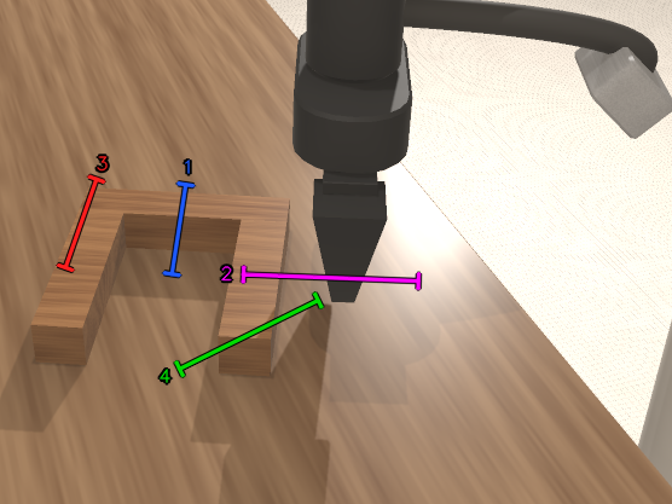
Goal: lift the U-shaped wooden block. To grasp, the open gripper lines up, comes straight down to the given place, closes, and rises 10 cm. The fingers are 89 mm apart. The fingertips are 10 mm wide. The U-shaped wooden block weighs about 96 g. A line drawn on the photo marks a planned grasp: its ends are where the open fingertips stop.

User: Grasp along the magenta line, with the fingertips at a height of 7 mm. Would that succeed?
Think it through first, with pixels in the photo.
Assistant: Open fingertips: [243, 274] and [418, 281]
Way in: a finger hits the U-shaped wooden block at [242, 256].
Answer: No
